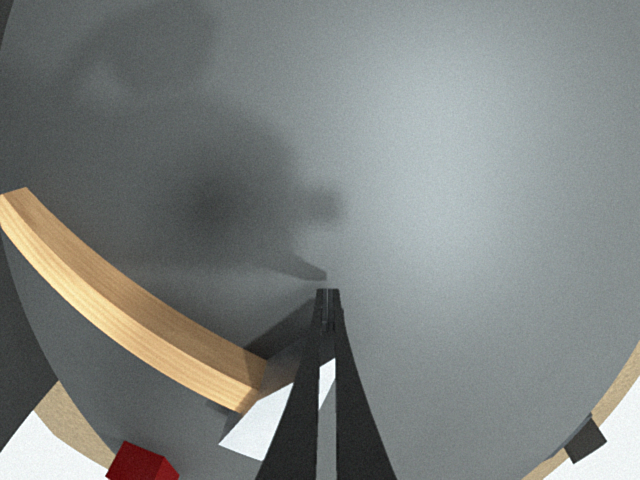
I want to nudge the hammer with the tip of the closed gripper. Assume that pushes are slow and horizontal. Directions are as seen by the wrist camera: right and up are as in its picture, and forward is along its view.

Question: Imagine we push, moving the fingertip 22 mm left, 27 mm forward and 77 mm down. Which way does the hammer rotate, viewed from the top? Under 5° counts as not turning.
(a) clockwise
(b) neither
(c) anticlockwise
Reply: a

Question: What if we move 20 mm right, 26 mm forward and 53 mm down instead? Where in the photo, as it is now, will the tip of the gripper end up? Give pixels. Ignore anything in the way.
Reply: [361, 373]
